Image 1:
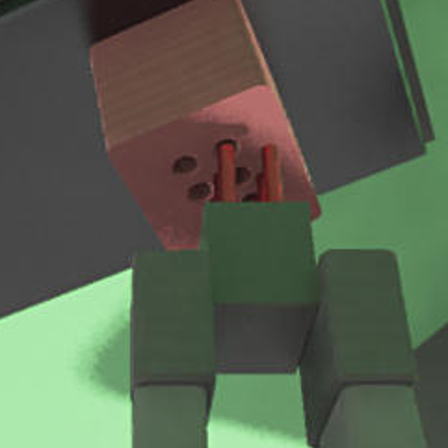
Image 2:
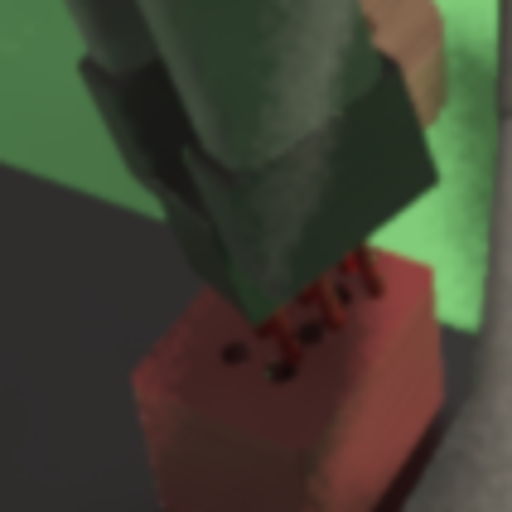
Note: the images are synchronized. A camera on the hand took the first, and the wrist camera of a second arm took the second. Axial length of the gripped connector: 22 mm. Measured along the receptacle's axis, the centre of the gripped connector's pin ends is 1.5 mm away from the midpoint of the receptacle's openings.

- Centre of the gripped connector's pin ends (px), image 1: (242, 176)
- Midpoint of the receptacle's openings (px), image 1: (220, 185)
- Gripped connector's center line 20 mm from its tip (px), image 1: (255, 324)
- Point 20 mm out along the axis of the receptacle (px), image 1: (256, 313)
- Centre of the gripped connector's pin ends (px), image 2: (322, 311)
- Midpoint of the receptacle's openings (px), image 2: (288, 323)
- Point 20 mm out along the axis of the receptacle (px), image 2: (267, 173)
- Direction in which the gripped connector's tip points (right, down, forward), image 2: [0.20, 0.79, 0.58]
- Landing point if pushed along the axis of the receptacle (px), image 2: (323, 321)
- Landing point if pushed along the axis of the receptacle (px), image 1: (240, 167)
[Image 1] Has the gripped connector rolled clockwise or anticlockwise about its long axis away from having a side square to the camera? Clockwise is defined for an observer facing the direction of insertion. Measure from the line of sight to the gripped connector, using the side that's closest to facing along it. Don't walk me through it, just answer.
Clockwise
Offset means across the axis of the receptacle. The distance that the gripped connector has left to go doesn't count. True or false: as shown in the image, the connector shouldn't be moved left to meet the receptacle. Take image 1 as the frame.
False
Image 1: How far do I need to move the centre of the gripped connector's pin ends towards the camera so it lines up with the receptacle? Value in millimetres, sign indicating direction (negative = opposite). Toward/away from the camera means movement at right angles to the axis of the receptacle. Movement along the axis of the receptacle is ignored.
-1.9
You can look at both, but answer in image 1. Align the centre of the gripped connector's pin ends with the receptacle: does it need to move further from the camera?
Yes
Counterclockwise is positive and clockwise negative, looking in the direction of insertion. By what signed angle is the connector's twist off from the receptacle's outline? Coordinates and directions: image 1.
-23°
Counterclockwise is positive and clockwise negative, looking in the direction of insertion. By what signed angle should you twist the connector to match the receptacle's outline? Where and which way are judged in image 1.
+23°
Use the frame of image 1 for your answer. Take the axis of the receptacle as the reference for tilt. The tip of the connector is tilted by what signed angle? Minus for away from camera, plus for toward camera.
+7°
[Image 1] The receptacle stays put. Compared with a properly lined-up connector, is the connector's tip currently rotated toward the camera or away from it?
The tip is rotated 7° toward the camera.
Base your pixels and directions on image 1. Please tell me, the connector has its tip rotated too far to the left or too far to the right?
Too far to the right.
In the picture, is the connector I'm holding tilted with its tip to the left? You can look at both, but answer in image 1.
No
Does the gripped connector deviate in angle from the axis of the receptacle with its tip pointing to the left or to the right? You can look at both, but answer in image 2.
Right
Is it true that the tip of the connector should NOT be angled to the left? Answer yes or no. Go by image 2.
no
